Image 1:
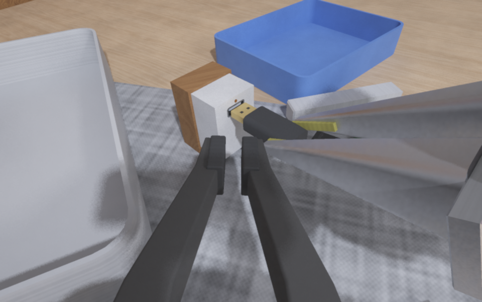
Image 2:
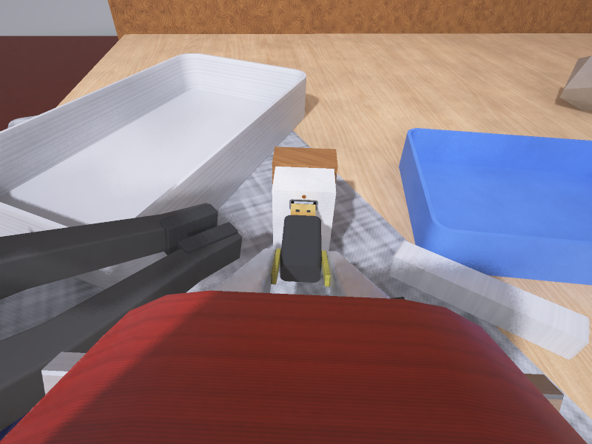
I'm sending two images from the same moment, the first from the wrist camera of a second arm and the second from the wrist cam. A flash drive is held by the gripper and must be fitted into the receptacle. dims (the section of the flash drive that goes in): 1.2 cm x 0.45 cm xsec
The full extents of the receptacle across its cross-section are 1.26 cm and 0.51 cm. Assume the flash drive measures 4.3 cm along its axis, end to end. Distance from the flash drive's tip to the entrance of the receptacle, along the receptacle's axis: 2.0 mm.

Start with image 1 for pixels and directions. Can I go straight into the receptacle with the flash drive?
Yes. It's lined up and straight, so push it straight in.
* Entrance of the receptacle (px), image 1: [236, 108]
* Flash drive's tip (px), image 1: [238, 109]
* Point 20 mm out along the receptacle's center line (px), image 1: [261, 122]
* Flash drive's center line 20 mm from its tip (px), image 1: [263, 123]
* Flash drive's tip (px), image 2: [303, 207]
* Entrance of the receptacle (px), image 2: [303, 205]
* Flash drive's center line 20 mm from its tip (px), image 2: [302, 234]
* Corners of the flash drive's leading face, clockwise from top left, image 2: [291, 203], [315, 204], [315, 211], [291, 210]
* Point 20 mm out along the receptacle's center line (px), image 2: [302, 232]
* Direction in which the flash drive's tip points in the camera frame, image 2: [0.04, -0.65, 0.75]
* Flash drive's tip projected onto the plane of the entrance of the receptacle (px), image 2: [303, 204]
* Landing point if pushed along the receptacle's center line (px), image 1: [235, 108]
